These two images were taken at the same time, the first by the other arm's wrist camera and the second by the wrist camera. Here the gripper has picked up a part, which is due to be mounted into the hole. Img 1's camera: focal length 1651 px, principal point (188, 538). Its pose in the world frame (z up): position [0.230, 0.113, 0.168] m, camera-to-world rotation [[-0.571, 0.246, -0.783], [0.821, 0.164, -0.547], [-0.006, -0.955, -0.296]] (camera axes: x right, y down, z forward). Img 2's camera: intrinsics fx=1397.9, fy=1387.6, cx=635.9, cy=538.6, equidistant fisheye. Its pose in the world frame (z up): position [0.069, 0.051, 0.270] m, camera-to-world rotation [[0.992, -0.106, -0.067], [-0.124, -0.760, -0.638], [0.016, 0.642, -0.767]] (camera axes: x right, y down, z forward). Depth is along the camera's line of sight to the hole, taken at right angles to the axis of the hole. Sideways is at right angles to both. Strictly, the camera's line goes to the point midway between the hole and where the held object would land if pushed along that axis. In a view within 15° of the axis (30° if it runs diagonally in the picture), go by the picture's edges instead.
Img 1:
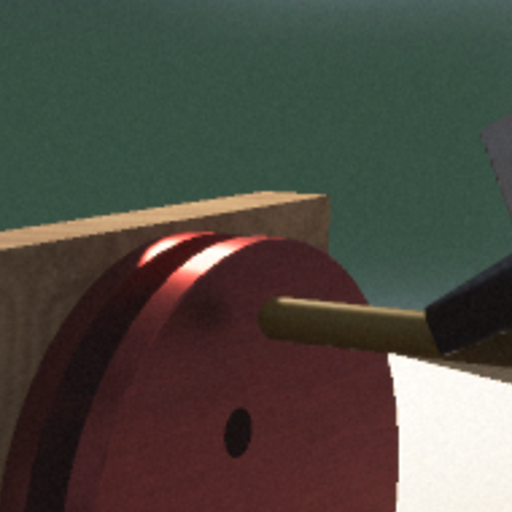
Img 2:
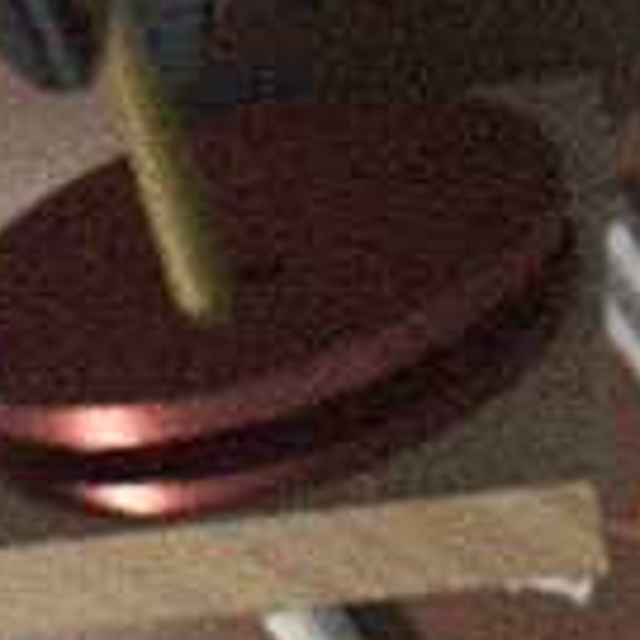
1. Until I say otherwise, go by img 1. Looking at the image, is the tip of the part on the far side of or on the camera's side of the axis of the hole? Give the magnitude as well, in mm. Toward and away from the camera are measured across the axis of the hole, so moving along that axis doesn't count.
3.3 mm to the camera's side
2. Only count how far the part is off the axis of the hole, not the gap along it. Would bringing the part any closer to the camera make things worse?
Yes
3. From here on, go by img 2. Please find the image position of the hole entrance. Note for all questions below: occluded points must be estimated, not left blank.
(262, 270)
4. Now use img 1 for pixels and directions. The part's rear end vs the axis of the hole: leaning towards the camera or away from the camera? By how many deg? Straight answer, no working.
0°
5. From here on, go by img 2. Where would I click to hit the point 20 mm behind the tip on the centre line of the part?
(169, 180)
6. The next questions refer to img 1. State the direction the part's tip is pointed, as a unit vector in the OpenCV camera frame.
[-0.82, -0.17, 0.55]
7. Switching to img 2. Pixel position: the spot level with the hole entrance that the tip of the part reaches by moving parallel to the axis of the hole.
(222, 345)
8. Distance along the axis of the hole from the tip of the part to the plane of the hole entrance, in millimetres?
3.5 mm
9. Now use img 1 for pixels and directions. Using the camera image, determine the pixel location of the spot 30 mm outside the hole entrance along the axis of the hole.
(401, 458)
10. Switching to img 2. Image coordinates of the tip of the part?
(214, 322)
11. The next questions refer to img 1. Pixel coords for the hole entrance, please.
(238, 432)
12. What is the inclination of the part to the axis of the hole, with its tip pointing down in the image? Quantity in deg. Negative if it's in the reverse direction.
0
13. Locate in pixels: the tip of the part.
(261, 317)
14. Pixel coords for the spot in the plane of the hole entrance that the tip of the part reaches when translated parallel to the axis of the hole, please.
(242, 315)
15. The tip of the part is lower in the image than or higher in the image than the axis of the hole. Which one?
higher
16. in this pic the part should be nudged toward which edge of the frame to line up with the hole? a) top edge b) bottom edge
b
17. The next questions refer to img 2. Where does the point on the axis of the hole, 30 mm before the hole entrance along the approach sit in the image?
(204, 70)
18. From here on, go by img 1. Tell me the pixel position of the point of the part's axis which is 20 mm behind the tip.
(371, 329)
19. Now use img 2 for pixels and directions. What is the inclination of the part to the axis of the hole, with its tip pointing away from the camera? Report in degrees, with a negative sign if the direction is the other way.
0
